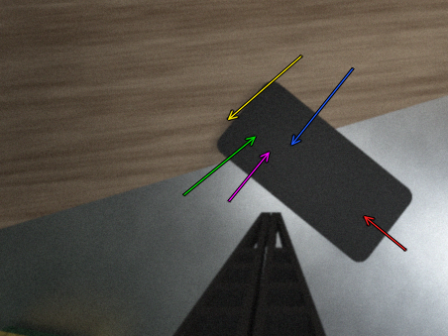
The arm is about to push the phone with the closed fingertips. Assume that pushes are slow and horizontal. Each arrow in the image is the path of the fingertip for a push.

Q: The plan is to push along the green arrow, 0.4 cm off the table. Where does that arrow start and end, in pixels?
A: From [184, 194] to [254, 137]

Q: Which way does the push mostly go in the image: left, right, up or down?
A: right

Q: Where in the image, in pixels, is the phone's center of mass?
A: [314, 170]

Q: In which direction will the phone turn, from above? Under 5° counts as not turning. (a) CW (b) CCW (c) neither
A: a
